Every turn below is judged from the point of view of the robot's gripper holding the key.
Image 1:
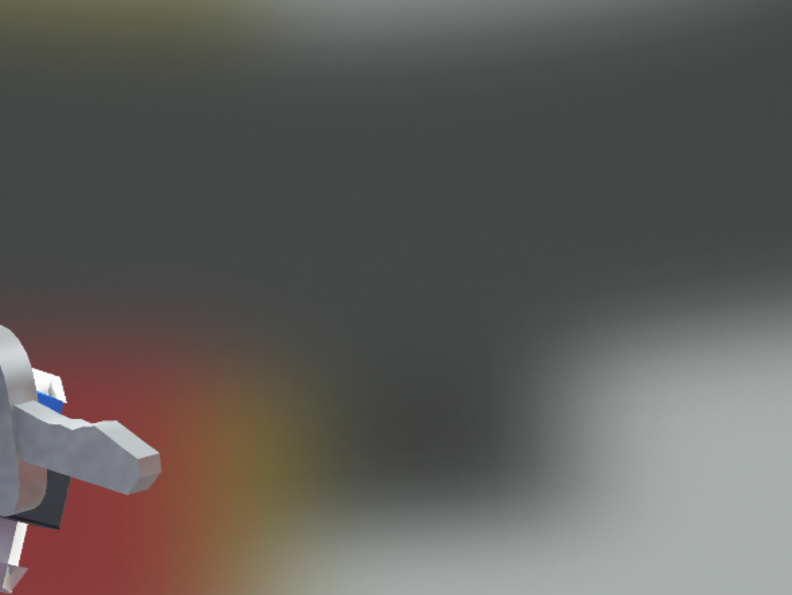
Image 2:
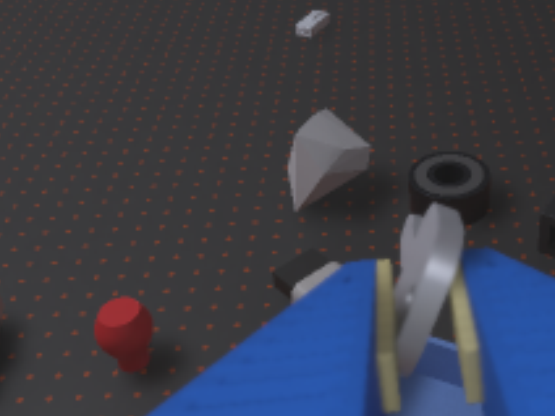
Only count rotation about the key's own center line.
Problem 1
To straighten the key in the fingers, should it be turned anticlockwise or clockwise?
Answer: Anticlockwise
